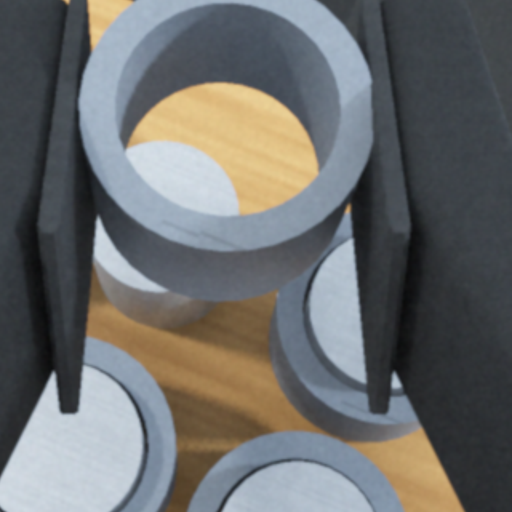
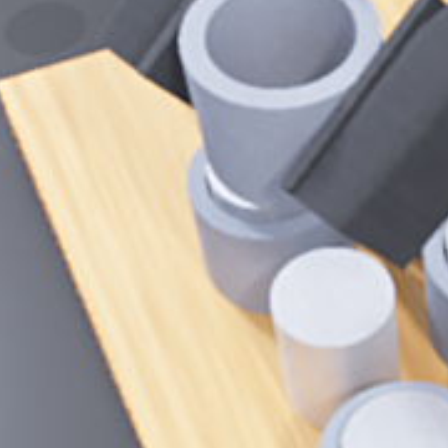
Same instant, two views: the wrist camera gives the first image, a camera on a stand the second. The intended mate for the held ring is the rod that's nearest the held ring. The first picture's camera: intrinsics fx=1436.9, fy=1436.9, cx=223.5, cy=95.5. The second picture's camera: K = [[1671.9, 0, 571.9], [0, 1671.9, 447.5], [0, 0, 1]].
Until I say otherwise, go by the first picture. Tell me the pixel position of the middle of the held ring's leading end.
(220, 175)

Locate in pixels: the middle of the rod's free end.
(161, 215)

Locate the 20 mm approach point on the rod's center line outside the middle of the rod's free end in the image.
(157, 166)

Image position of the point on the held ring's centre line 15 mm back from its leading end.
(225, 126)

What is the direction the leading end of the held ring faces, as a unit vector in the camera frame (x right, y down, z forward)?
[-0.03, 0.34, 0.94]

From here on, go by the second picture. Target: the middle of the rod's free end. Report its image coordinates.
(332, 296)

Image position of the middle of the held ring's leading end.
(299, 141)

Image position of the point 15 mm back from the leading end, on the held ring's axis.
(286, 63)

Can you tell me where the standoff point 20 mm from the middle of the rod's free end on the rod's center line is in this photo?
(321, 209)

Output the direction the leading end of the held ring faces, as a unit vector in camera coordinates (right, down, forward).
[-0.02, 0.53, 0.85]

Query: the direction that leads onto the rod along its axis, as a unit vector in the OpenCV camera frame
[-0.04, 0.53, 0.85]

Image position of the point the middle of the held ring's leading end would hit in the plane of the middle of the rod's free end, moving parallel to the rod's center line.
(316, 261)

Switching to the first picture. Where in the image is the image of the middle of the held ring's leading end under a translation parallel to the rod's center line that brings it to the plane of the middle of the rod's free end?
(216, 239)

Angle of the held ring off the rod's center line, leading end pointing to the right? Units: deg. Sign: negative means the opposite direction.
-1

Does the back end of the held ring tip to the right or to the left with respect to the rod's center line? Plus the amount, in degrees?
1 degree right

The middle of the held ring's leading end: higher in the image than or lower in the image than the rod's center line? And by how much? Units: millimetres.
3 mm lower

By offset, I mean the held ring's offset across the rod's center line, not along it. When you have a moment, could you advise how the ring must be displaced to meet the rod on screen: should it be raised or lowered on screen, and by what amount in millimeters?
Raised, 3 mm

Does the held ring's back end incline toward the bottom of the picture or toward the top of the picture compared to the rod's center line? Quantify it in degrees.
1 degree up

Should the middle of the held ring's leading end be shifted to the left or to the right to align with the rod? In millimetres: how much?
6 mm left
